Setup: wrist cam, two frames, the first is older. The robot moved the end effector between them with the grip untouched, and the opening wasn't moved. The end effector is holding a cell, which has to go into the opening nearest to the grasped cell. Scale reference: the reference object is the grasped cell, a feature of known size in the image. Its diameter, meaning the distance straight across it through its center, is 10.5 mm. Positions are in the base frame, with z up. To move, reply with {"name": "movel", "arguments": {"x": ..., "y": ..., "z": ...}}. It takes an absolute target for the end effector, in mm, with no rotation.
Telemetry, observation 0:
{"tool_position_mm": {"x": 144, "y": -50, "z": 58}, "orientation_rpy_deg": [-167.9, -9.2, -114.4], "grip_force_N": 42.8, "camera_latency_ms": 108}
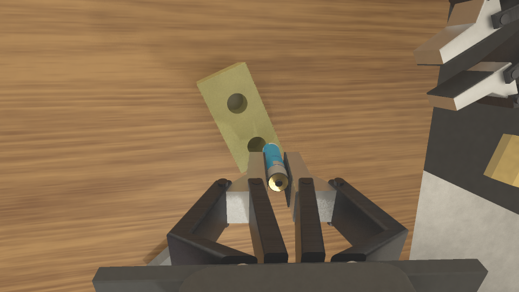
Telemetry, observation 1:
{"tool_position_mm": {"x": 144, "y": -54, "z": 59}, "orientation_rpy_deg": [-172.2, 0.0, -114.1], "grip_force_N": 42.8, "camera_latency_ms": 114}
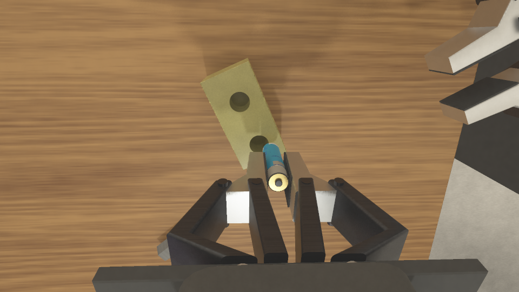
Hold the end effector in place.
{"name": "movel", "arguments": {"x": 144, "y": -54, "z": 59}}

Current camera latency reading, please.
114 ms

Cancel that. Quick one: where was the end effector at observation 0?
{"x": 144, "y": -50, "z": 58}
